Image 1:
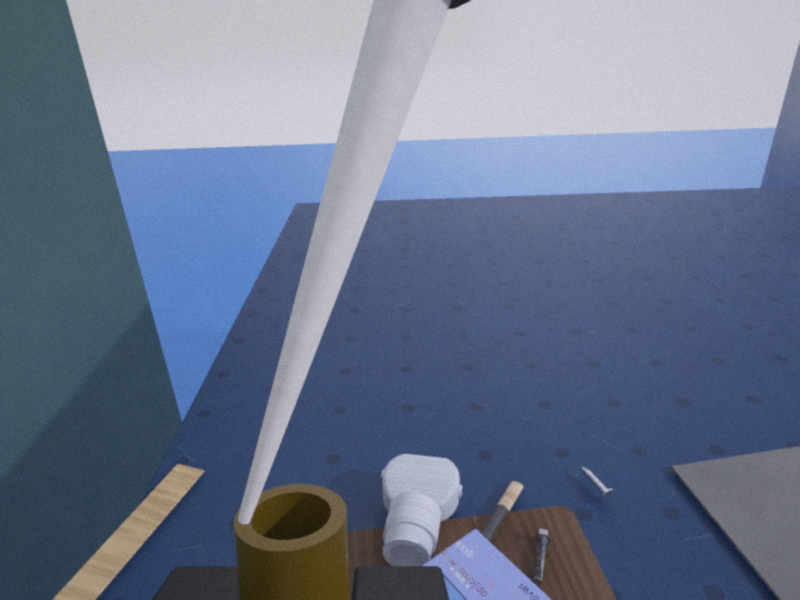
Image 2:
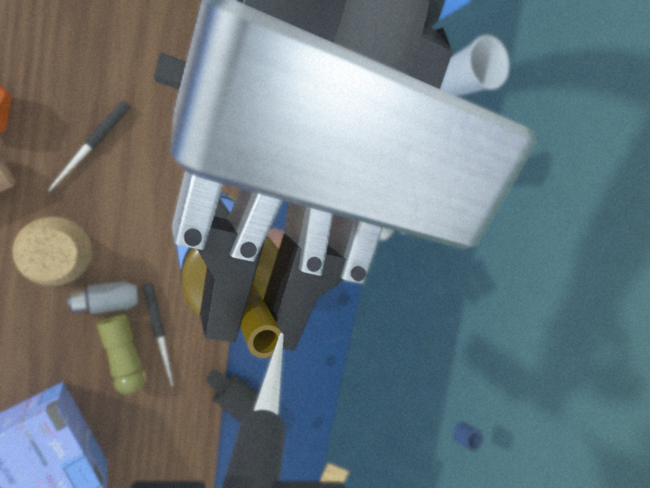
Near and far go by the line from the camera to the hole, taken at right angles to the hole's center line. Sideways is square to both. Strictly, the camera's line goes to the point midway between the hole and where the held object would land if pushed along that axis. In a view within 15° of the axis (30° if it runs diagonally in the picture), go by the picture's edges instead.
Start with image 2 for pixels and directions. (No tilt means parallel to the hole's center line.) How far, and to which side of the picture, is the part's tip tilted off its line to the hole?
15° to the right

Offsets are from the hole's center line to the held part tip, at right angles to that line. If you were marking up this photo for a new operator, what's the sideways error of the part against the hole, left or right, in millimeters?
Right, 4.6 mm

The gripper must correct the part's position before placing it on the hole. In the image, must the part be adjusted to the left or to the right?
To the left

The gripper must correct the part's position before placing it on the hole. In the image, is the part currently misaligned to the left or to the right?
To the right

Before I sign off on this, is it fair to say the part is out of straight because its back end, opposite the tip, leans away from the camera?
No
